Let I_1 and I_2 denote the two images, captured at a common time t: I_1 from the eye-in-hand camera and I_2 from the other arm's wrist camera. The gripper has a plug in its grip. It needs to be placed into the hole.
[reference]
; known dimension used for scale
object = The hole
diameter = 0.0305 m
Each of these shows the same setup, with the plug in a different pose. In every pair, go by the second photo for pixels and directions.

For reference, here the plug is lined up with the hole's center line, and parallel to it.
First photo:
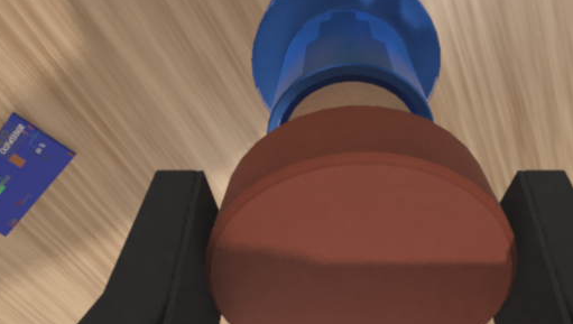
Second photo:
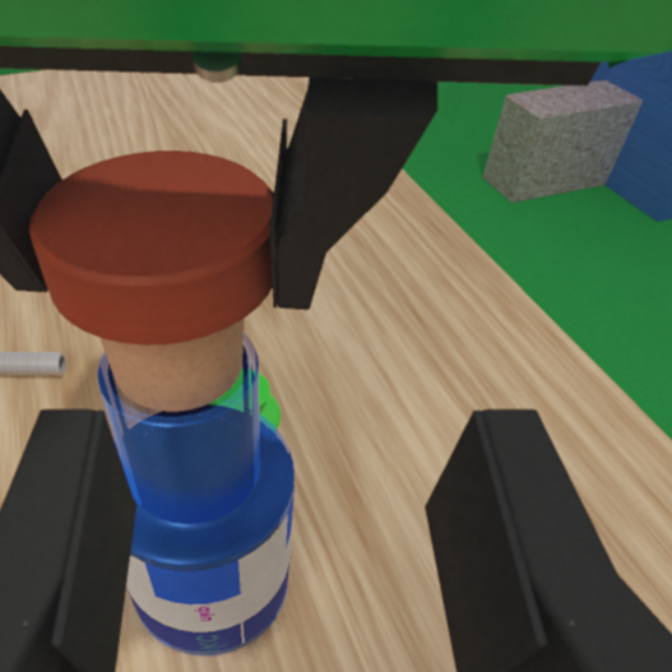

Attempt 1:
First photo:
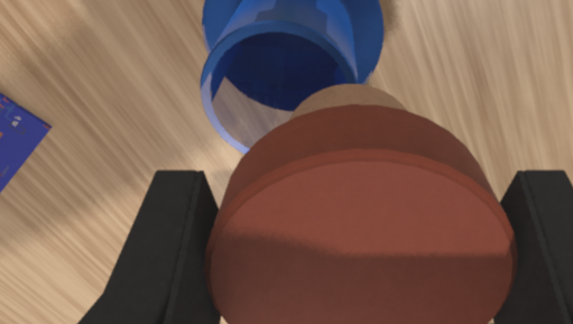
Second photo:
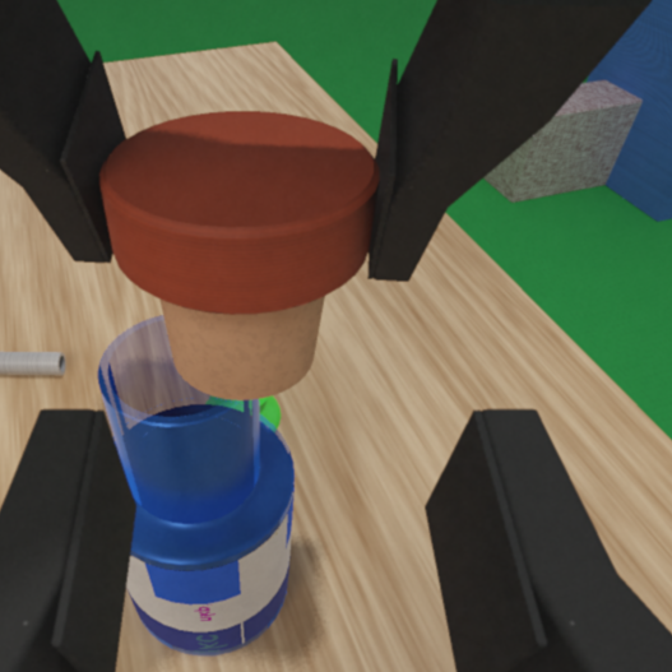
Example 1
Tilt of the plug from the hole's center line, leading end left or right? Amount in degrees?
left, 1°
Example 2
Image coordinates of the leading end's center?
[243, 349]
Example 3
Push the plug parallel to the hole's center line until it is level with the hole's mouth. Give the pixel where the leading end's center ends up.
[244, 386]
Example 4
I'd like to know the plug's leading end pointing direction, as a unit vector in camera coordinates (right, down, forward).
[0.01, 0.71, 0.70]

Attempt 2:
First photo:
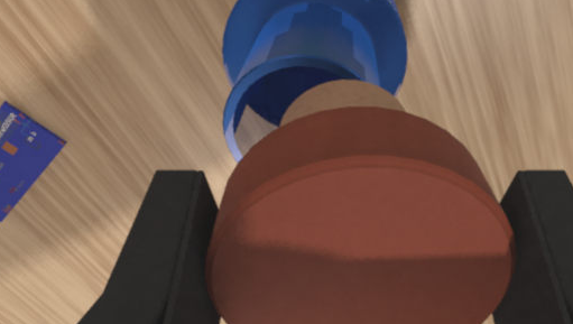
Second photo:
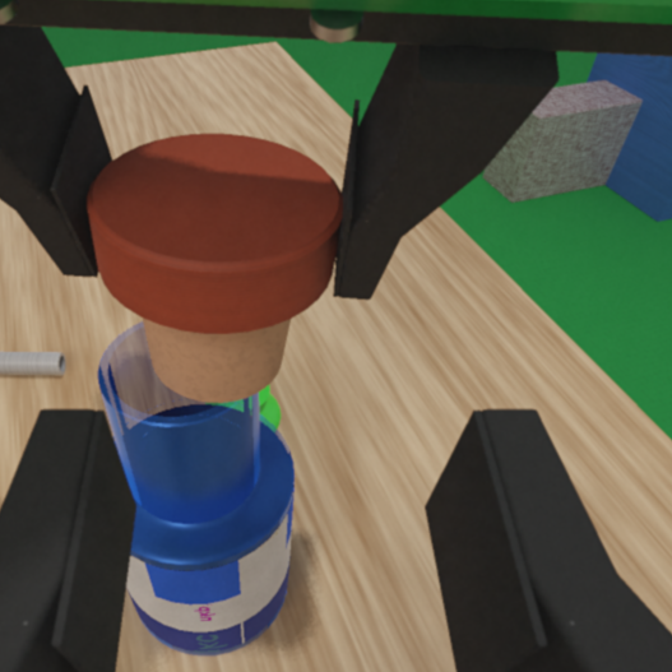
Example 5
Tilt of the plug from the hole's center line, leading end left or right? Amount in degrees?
left, 3°
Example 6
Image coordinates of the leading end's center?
[217, 353]
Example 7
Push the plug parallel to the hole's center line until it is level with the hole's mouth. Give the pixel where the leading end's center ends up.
[218, 365]
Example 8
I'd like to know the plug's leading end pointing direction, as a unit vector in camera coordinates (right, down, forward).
[-0.04, 0.67, 0.74]

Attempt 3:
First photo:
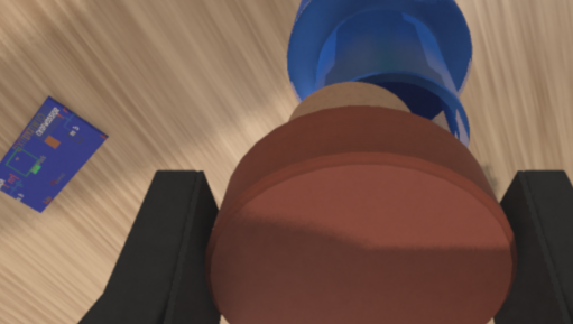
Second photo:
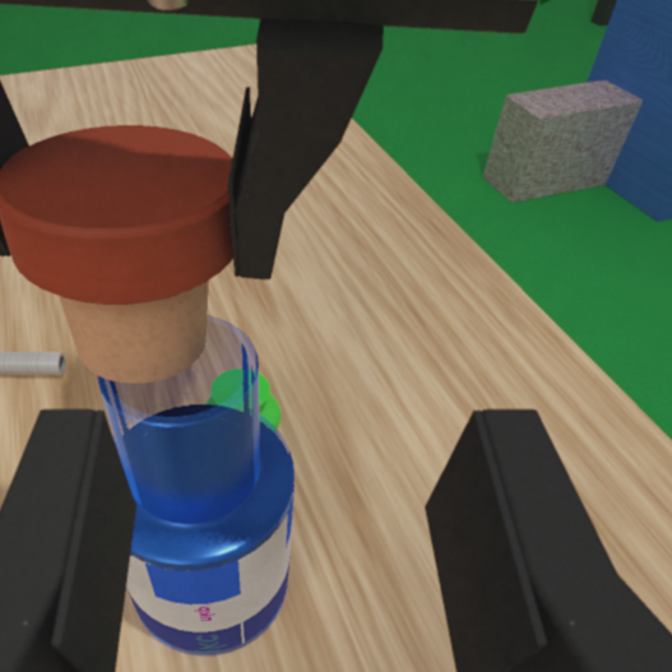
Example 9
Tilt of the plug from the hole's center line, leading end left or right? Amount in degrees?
left, 3°
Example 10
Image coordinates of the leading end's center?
[142, 339]
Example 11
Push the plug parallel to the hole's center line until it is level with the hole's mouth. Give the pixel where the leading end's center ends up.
[145, 352]
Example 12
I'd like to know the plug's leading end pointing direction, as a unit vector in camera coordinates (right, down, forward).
[-0.02, 0.71, 0.70]
